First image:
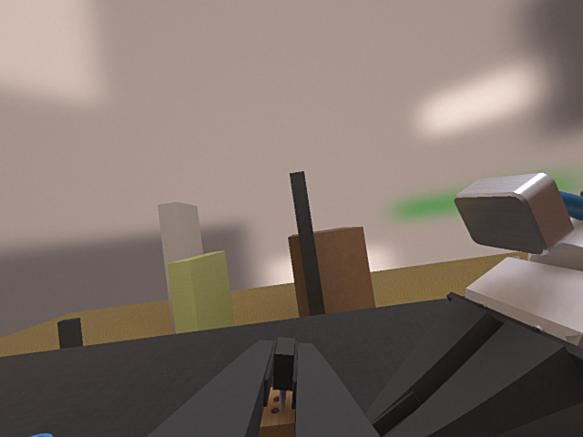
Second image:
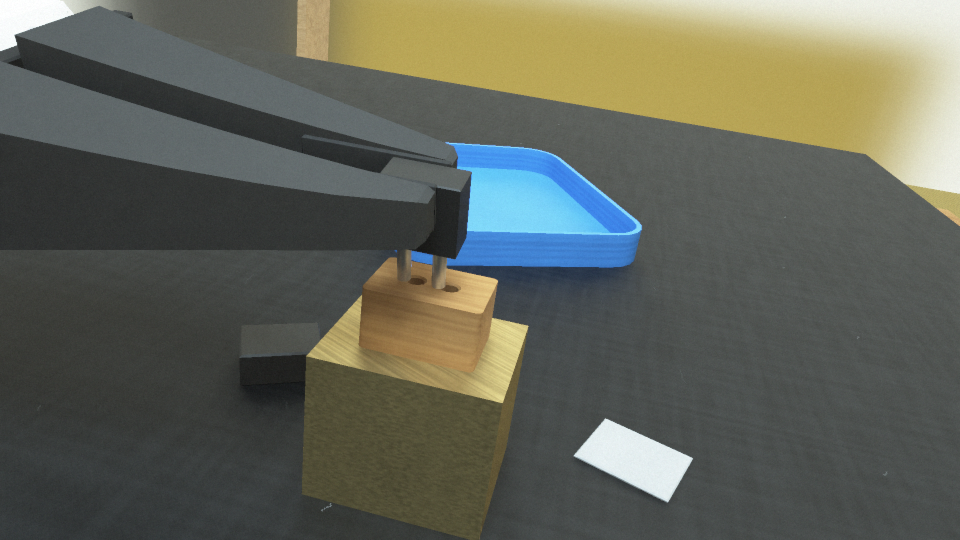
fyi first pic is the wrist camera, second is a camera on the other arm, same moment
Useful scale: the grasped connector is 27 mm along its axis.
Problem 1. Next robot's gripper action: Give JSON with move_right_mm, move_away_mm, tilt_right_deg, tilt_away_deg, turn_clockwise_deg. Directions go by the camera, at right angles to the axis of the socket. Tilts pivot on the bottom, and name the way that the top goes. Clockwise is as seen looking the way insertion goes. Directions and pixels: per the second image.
{"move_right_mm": 2.7, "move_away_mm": 2.9, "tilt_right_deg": 3, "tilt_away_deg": 11, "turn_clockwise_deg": 0}
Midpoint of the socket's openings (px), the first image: (276, 403)
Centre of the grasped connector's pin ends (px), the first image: (282, 402)
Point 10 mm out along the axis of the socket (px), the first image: (273, 382)
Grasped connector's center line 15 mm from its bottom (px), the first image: (284, 370)
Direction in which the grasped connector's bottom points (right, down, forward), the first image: [-0.05, 1.00, -0.04]
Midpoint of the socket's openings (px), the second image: (432, 283)
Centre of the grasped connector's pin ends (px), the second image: (421, 281)
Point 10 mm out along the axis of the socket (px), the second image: (437, 243)
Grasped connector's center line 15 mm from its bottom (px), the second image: (423, 223)
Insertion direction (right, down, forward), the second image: [-0.13, 0.90, 0.41]
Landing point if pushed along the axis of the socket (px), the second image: (420, 287)
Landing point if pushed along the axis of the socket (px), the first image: (283, 405)

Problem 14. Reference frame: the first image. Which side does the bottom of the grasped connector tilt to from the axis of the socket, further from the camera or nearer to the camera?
Further

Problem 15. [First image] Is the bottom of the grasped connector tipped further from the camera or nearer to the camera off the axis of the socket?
Further
